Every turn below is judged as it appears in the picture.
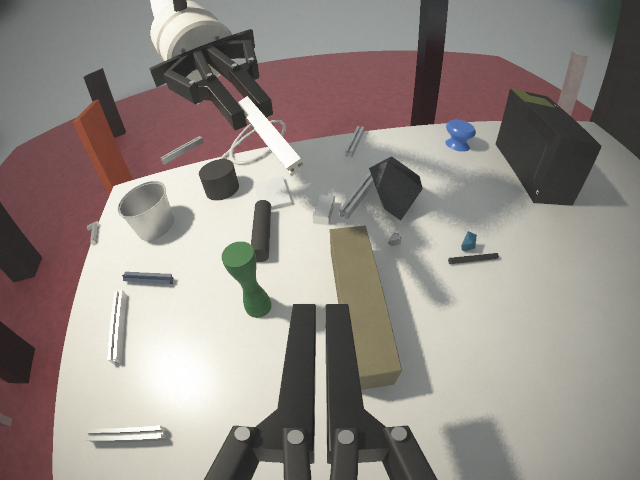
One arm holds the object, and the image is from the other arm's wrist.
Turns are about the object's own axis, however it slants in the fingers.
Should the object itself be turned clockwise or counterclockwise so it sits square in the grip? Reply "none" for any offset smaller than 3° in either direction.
Clockwise
